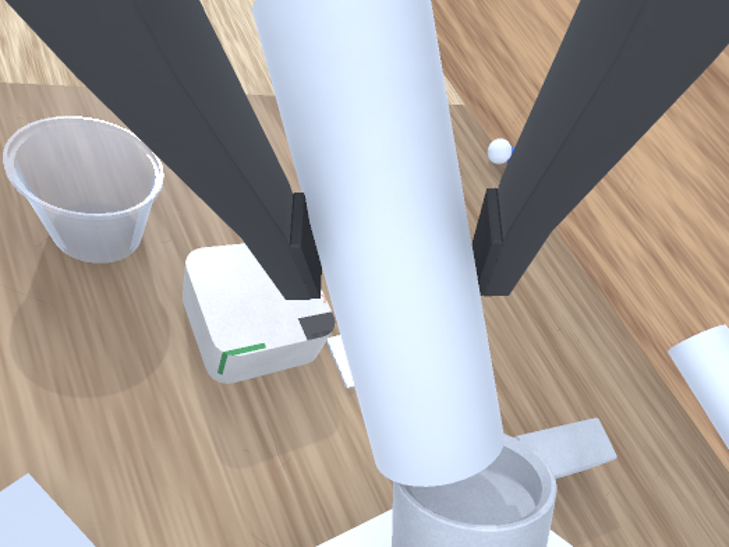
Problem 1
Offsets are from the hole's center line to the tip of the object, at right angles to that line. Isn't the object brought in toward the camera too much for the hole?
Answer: No
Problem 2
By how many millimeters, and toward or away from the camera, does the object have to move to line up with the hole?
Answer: 3 mm toward the camera.
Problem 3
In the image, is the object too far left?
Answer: Yes
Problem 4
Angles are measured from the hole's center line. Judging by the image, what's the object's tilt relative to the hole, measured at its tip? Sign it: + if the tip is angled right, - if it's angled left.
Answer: 14°
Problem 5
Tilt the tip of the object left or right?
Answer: Left
